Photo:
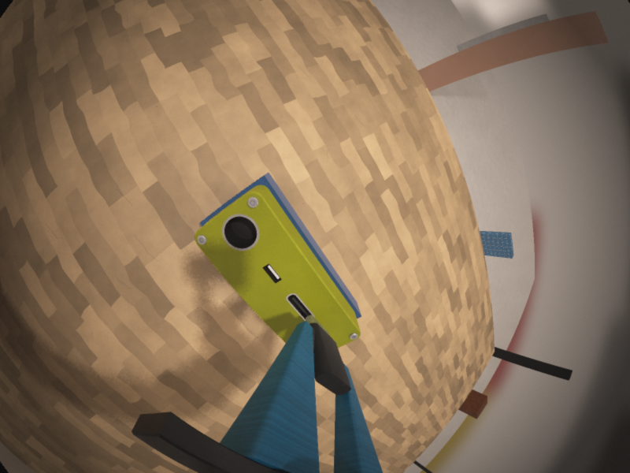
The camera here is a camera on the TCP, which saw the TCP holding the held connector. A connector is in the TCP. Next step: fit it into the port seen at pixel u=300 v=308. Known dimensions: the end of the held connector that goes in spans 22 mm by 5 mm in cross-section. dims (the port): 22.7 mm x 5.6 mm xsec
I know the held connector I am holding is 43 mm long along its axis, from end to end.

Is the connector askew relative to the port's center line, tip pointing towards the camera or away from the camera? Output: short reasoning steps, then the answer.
If it were straight, the connector would be seen about 42° from end-on
It's seen about 45° from end-on
Its back end leans 45 - 42 = 3° away from the camera, so its tip points towards the camera
So: Towards
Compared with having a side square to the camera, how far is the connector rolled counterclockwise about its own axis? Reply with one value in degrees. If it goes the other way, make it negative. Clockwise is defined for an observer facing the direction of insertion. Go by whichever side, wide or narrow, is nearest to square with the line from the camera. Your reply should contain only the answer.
21
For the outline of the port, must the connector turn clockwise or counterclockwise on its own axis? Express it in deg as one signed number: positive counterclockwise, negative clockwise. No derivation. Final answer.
0
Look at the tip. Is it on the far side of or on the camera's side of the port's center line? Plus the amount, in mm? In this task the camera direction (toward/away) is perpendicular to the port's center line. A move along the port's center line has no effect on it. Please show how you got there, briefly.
Tip at [317, 326], port at [300, 308]
Gap along the axis ≈ 7.1 mm
Pushed straight in, it lands at [316, 318]
Its miss has a component of 11.2 px away from the camera
Scale that way ≈ 1.24 px/mm
Offset = 11.2 / 1.24 = 9.0 mm
So: 9.0 mm to the far side
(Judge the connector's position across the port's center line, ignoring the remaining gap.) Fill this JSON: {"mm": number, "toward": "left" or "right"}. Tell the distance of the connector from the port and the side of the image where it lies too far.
{"mm": 9.5, "toward": "right"}
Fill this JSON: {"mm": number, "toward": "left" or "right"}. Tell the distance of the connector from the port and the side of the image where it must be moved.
{"mm": 9.5, "toward": "left"}
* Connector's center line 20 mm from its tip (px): [324, 350]
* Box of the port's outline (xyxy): [287, 294, 313, 320]
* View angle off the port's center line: 38°
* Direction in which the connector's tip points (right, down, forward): [-0.19, -0.40, 0.90]
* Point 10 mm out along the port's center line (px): [300, 318]
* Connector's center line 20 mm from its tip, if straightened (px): [319, 350]
